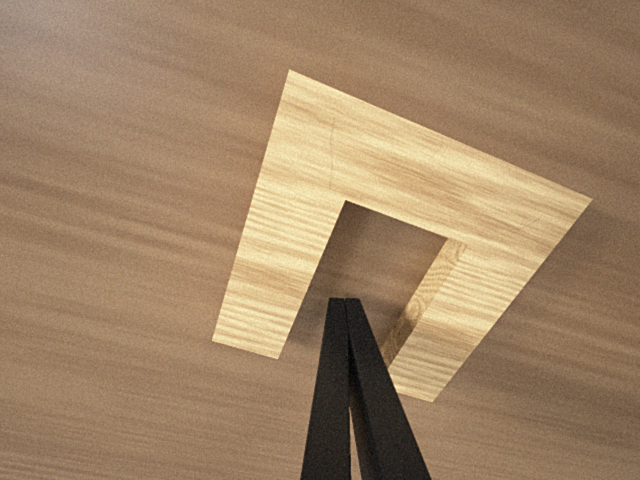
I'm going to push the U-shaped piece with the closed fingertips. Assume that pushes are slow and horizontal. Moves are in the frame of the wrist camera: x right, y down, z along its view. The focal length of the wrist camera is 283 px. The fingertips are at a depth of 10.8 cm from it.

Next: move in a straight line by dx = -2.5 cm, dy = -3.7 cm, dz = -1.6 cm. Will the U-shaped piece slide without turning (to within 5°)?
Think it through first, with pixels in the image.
The push goes from [342, 320] to [269, 221].
In the image, it goes mostly up.
The center of mass is at [383, 254].
The push's line passes left of the center of mass.
Pushing up, left of the center of mass, turns it clockwise.
Answer: No

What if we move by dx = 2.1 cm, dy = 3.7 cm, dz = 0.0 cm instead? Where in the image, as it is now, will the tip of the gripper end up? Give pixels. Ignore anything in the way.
[396, 416]
